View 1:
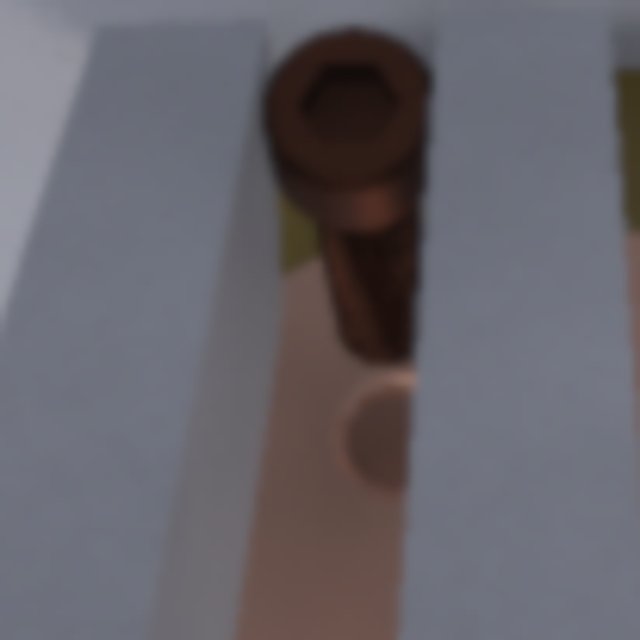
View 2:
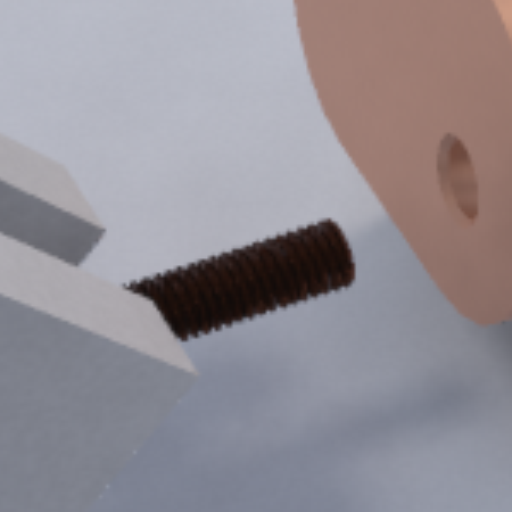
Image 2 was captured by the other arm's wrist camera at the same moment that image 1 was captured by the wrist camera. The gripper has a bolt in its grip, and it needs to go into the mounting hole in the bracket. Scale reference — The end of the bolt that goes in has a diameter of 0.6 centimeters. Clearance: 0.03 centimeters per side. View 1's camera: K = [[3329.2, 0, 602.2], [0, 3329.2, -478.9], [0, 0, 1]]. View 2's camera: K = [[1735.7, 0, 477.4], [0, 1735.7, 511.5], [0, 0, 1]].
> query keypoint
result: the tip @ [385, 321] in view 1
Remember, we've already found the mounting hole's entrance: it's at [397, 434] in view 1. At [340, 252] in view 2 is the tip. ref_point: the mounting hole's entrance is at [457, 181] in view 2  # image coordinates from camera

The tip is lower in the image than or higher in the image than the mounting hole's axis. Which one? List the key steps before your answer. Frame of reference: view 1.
Tip at [385, 321], mounting hole at [397, 434]
Gap along the axis ≈ 10.8 mm
Pushed straight in, it lands at [383, 370]
Its miss has a component of 64.2 px toward the top of the picture
Scale that way ≈ 16.07 px/mm
Offset = 64.2 / 16.07 = 4.0 mm
So: higher
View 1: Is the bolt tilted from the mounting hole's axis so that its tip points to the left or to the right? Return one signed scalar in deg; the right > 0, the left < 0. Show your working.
Tip at [385, 321]
30 mm back along its center line: [352, 126]
If it were straight, that would be at [392, 157]
The difference has a component of 41.1 px to the left
At about 19.24 px/mm, that's 41.1 / 19.24 = 2.1 mm
Its tail end leans asin(2.1 / 30) = 4° that way, so its tip points to the right
So: 4
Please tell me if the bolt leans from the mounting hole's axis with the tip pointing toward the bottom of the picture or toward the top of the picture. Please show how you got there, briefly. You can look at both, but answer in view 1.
Tip at [385, 321]
30 mm back along its center line: [352, 126]
If it were straight, that would be at [392, 157]
The difference has a component of 31.4 px toward the top of the picture
At about 18.48 px/mm, that's 31.4 / 18.48 = 1.7 mm
Its tail end leans asin(1.7 / 30) = 3° that way, so its tip points toward the bottom of the picture
So: down
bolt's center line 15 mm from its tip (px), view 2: [170, 308]
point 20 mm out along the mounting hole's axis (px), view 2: [229, 230]
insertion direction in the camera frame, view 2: [0.90, -0.26, 0.36]
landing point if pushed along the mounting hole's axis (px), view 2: [457, 225]
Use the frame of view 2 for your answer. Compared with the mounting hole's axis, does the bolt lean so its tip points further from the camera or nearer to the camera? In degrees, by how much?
further, 1 deg
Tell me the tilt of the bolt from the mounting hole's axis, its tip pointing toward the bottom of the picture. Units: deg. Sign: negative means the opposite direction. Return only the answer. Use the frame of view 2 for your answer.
-5
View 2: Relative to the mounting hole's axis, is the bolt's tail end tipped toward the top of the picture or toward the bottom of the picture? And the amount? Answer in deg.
down, 5 deg
